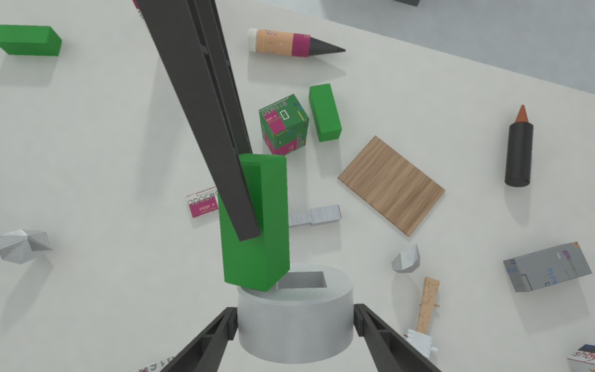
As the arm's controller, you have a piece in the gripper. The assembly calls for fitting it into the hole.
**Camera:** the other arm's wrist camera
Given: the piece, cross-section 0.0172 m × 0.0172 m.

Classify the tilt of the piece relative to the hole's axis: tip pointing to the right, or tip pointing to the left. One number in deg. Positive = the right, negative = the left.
1

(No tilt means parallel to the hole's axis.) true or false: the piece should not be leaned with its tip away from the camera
true

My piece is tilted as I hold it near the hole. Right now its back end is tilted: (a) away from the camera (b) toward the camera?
b

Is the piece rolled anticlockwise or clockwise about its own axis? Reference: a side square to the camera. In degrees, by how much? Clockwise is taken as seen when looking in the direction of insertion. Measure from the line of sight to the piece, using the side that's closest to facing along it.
Clockwise, 33 degrees

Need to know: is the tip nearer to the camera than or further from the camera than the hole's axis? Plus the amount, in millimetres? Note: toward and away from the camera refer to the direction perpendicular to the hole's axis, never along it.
Nearer, 4.0 mm

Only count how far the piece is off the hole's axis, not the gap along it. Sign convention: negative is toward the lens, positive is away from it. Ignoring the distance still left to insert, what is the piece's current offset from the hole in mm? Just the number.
-4.0

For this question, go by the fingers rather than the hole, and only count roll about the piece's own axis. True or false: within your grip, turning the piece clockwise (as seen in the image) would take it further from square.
True

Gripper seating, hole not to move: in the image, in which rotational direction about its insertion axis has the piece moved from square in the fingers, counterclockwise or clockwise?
Clockwise

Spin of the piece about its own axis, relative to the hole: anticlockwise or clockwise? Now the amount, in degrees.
Clockwise, 26 degrees

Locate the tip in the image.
(258, 277)

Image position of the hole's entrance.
(300, 279)

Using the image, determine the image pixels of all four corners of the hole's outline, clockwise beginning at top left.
(277, 272), (322, 271), (327, 287), (275, 288)

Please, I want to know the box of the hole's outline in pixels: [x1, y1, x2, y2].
[275, 271, 327, 288]

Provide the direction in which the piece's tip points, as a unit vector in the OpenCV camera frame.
[0.03, 0.97, 0.23]

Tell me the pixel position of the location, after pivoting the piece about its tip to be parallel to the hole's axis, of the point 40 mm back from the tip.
(255, 167)

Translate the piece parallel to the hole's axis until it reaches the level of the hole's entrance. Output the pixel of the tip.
(258, 284)

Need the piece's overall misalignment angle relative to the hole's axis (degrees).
9 degrees
